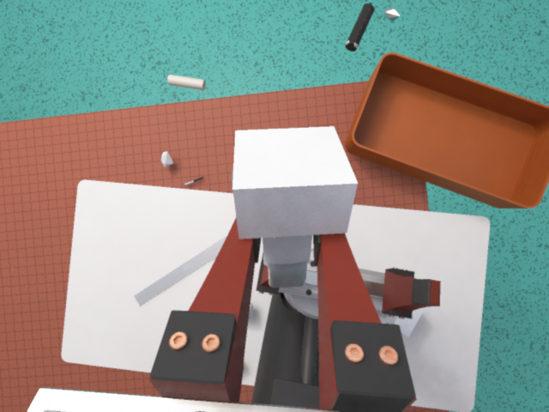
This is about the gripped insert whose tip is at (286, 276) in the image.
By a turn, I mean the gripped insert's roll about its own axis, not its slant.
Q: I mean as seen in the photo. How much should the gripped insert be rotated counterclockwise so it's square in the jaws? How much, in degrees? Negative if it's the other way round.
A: -8

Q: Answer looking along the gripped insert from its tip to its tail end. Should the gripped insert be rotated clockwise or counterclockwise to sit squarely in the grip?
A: counterclockwise

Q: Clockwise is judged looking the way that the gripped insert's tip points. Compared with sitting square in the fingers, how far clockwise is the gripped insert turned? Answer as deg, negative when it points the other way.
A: -8

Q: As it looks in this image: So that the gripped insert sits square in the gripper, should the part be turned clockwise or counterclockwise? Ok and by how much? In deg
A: 8° clockwise
